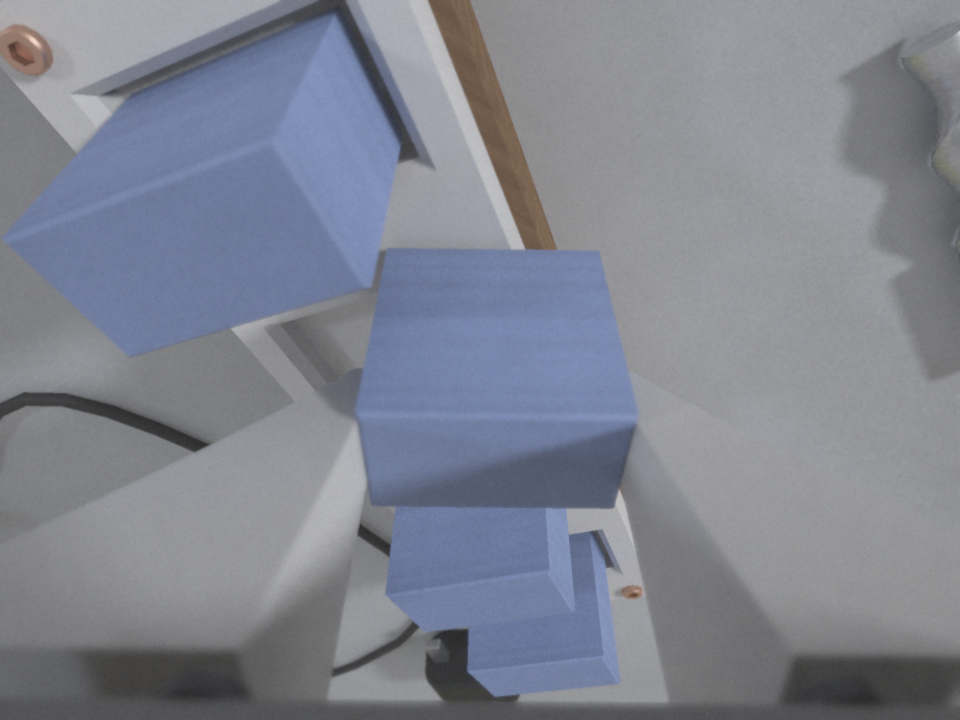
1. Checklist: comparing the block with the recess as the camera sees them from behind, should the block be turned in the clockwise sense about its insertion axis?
No
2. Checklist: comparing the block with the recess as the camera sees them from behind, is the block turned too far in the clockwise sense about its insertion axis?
Yes
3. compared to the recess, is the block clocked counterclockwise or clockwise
clockwise
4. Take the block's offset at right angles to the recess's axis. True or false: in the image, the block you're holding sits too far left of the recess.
False
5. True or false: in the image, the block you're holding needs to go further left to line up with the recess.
True
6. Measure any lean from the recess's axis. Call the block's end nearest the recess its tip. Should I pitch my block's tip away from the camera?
No.
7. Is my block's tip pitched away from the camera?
Yes.
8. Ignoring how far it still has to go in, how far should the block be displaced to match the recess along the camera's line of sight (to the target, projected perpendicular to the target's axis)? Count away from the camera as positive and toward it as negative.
+16.1 mm
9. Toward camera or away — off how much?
16.1 mm toward the camera.
